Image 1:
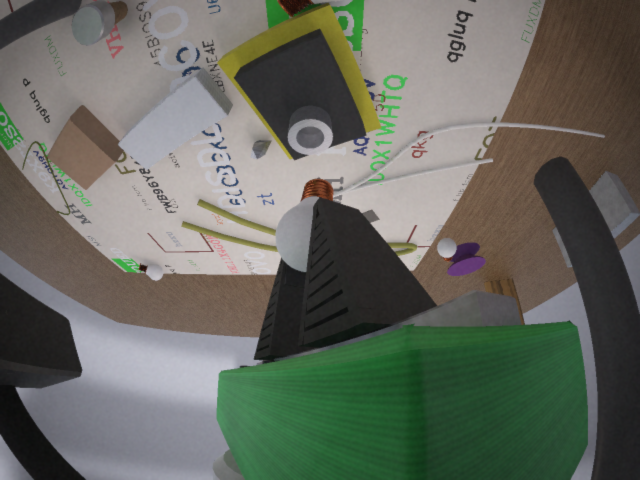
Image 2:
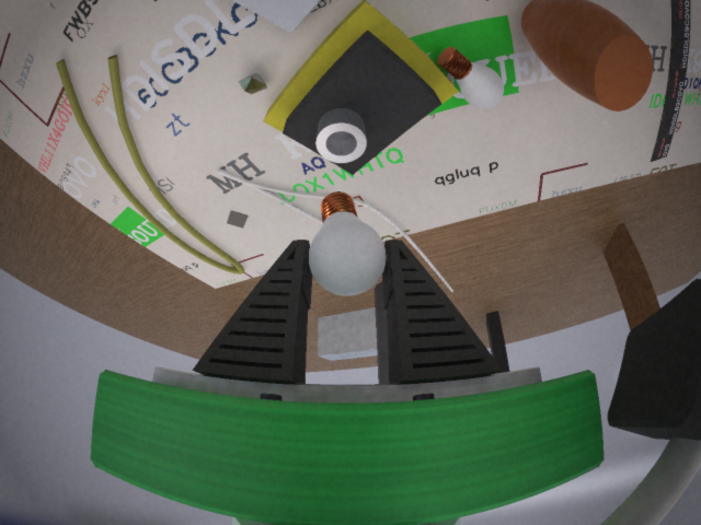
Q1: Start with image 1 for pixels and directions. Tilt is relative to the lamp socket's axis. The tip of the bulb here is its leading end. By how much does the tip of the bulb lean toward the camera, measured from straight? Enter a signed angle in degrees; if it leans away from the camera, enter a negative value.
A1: -11°
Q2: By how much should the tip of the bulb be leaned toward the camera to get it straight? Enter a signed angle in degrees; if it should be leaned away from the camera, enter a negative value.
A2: 11°
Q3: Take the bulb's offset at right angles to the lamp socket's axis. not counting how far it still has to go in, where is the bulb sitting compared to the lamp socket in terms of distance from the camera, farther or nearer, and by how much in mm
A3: farther, 4 mm
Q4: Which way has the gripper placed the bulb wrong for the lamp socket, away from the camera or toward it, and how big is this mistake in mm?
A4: Away from the camera, 4 mm.
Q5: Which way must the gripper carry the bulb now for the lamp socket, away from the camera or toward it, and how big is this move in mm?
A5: Toward the camera, 4 mm.
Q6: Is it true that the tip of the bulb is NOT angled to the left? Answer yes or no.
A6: yes
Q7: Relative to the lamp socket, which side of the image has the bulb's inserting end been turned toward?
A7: Right
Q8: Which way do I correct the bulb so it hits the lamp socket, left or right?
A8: left
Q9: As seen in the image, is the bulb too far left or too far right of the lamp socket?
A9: Too far right
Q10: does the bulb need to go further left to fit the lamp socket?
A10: yes
